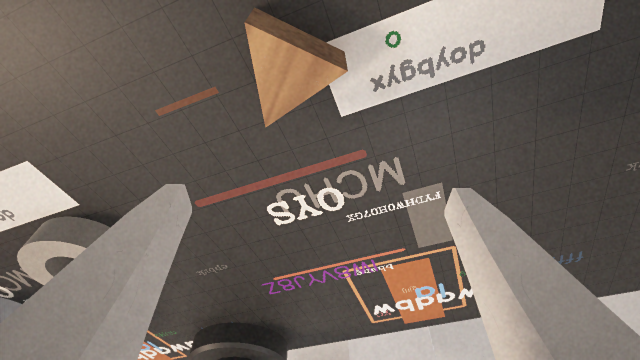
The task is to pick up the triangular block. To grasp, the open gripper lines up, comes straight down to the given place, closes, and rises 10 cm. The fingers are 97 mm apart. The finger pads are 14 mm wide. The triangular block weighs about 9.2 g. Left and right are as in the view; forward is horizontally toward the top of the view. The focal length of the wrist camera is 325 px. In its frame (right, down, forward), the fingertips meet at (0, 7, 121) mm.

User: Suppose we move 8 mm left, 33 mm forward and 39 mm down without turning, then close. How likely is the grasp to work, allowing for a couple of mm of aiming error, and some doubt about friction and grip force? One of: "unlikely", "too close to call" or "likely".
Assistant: likely

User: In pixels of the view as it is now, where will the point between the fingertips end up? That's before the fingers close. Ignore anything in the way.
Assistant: (299, 70)

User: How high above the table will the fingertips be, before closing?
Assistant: 11 mm
